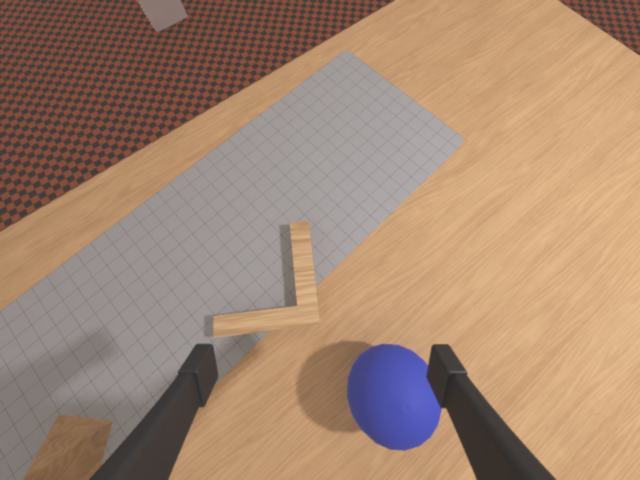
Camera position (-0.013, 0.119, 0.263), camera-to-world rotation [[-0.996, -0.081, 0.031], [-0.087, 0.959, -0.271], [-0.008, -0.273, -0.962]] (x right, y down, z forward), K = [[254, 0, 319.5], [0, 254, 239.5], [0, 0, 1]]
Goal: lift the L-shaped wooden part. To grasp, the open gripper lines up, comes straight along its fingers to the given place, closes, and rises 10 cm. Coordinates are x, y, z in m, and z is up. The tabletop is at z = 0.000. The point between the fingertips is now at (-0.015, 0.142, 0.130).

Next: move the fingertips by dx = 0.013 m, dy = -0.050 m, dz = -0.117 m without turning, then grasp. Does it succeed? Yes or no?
Yes
